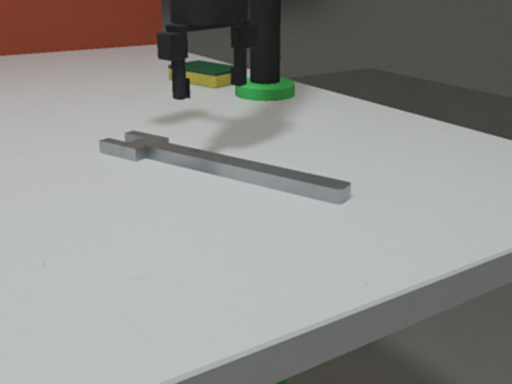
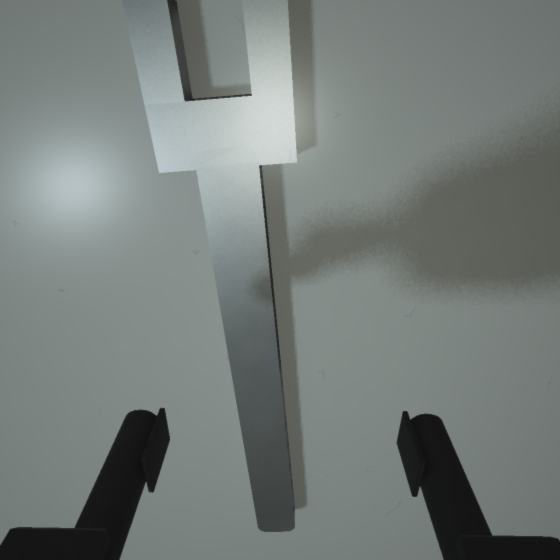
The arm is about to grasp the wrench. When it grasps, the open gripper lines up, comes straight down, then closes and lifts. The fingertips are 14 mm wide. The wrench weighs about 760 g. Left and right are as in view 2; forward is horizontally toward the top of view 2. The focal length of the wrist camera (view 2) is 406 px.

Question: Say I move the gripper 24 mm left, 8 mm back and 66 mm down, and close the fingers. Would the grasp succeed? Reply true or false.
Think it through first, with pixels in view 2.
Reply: Open fingertips: (154, 323) and (308, 325)
Their height above the table: 7 mm
Way in: clear.
The fingers overlap it by 7 mm from their tips.
Width at the pads: 23 mm
Once gripped, the pads press on it head-on.
Weight: about 760 g
Center of mass: (250, 322), 1 mm horizontally from the middle of where it's gripped
The pads can hold that.
Answer: true

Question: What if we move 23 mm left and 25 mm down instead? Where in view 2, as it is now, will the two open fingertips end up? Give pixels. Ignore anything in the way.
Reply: (122, 368) and (317, 370)

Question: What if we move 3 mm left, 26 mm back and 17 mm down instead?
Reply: (180, 438) and (370, 441)

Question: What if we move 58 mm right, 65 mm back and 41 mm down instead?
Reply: (331, 456) and (483, 458)
